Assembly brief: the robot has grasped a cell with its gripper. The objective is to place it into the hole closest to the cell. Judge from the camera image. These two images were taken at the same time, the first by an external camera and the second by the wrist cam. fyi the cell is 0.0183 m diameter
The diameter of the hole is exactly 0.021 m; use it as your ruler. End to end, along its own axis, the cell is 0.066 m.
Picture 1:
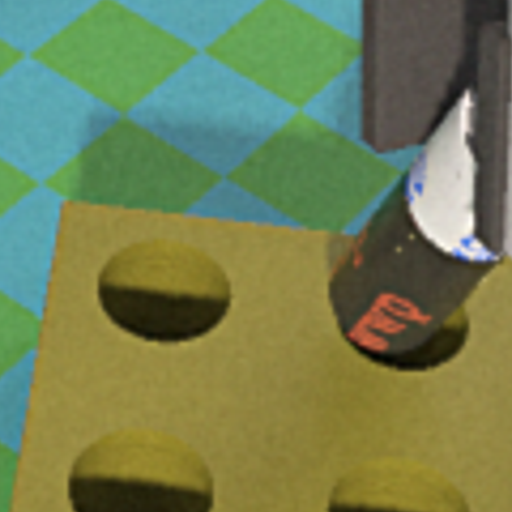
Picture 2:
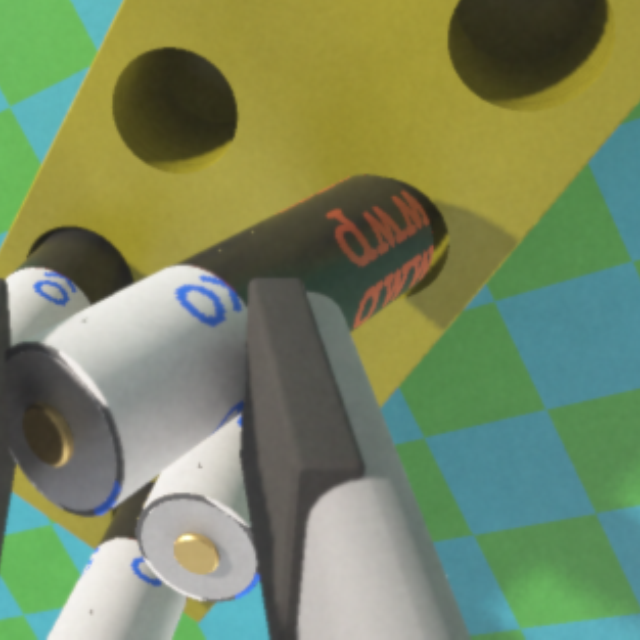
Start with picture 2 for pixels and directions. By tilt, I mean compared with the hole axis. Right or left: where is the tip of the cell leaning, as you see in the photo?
right

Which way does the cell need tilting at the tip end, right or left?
Left

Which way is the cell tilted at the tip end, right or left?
Right

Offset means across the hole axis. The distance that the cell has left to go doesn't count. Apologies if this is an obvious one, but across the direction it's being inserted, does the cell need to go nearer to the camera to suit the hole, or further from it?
further

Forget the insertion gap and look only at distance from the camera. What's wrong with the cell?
Too close to the camera.
